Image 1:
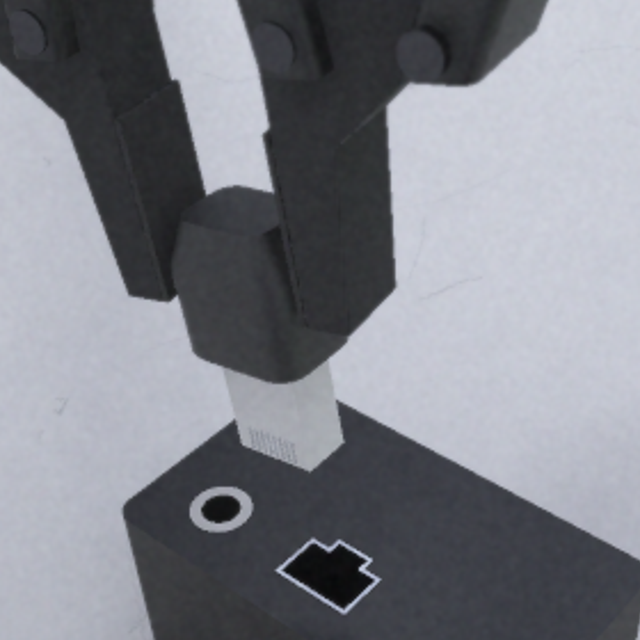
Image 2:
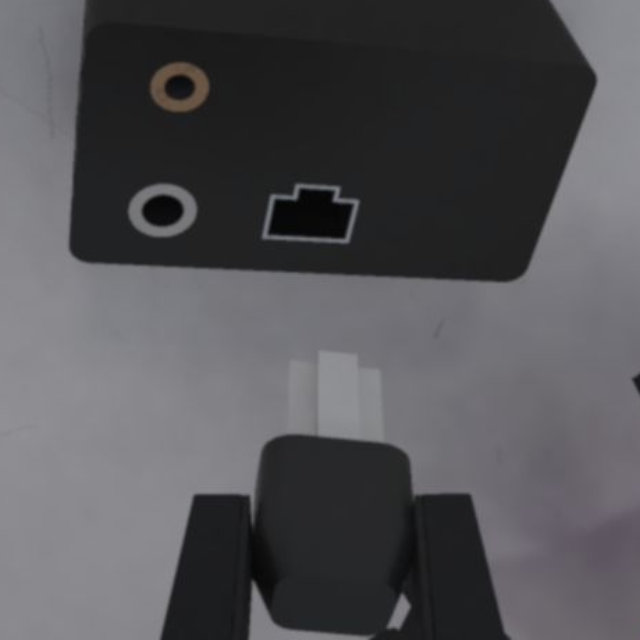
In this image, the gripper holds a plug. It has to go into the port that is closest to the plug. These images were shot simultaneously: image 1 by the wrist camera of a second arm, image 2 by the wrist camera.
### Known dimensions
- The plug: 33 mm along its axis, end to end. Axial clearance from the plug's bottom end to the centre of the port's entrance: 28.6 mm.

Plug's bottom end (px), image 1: [292, 445]
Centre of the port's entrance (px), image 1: [328, 575]
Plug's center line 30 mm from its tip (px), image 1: [246, 233]
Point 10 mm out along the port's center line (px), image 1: [323, 528]
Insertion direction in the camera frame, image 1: [0.04, 0.71, 0.70]
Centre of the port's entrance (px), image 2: [310, 219]
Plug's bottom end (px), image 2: [331, 382]
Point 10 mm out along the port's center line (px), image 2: [319, 264]
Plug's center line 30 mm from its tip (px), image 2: [332, 582]
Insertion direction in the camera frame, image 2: [-0.14, -0.58, 0.80]
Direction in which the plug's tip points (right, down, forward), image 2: [0.00, -0.55, 0.84]
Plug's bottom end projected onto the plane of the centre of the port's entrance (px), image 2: [303, 239]
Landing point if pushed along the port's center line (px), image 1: [308, 590]
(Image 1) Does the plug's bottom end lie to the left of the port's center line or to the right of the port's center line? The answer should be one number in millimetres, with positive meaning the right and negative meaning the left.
-3.1
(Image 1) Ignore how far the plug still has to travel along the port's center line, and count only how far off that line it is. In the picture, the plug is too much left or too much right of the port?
Too much left
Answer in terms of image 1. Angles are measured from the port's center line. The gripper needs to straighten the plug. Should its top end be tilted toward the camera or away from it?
toward
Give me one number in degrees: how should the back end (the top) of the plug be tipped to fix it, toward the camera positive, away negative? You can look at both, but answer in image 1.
+7°
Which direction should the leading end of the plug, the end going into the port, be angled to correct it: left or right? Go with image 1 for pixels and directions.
left
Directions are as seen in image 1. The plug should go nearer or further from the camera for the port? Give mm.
Further, 2.6 mm.
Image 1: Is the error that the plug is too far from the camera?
No
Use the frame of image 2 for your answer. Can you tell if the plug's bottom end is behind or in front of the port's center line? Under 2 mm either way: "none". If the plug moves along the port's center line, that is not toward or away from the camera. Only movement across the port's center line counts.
Behind
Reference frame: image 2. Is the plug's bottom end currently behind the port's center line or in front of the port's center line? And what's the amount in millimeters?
Behind, 3.7 mm
